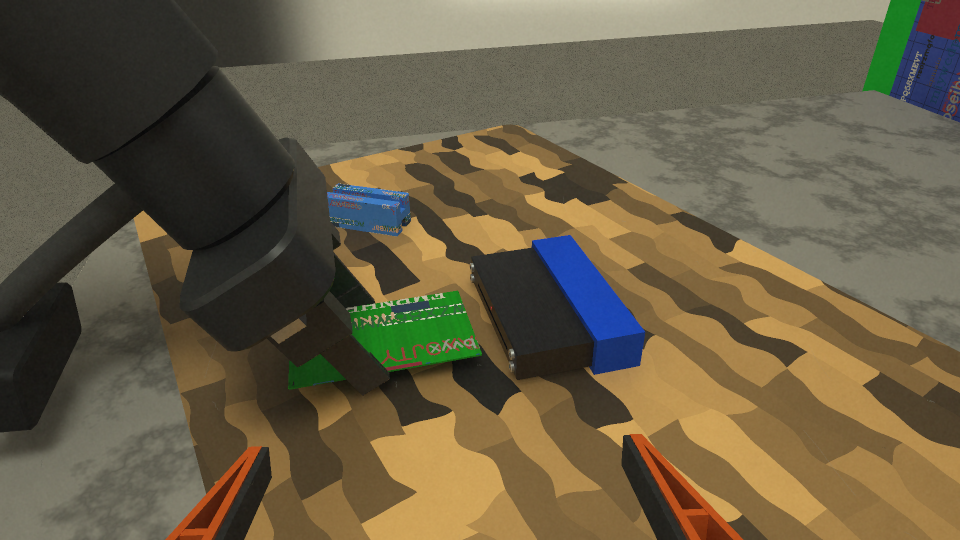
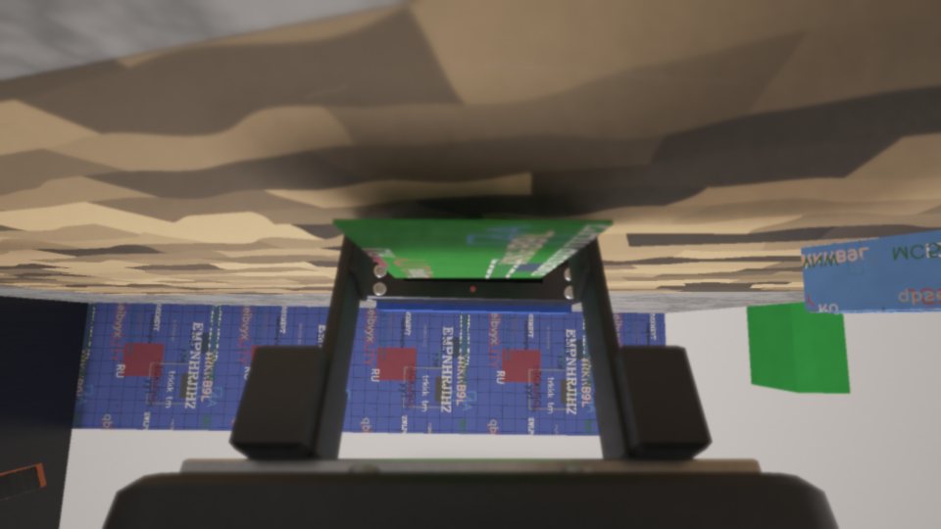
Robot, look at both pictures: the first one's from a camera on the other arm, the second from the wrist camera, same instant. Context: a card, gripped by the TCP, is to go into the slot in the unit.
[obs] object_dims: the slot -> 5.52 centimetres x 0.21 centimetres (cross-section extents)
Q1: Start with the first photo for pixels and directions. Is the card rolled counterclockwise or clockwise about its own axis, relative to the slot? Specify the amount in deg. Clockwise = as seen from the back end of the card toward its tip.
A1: Counterclockwise, 1 deg
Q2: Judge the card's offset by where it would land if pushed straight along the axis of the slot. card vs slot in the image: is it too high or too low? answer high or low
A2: low
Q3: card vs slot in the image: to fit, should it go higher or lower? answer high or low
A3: high
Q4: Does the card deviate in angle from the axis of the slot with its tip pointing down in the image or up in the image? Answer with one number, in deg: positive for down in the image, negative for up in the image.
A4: 0
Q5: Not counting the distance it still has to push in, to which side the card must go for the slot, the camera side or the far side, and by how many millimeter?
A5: To the far side, 2 mm.
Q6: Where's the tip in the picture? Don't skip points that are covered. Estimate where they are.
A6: [469, 320]
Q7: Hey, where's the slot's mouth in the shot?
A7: [491, 314]
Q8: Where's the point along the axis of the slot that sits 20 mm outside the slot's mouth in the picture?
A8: [452, 321]
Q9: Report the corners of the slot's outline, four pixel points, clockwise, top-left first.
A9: [478, 283], [507, 347], [507, 350], [478, 286]
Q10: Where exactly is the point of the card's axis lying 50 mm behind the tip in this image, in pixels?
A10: [367, 337]
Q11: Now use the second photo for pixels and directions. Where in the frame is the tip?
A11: [467, 276]
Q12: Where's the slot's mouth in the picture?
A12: [473, 279]
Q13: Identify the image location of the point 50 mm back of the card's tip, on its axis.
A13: [470, 253]
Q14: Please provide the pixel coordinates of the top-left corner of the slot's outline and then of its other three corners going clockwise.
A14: [403, 275], [542, 278], [542, 283], [403, 280]
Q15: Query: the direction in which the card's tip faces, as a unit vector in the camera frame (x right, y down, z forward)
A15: [-0.02, 0.15, 0.99]
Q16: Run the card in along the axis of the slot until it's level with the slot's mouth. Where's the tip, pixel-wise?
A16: [468, 279]
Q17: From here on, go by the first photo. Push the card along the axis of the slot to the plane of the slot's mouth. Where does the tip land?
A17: [492, 316]
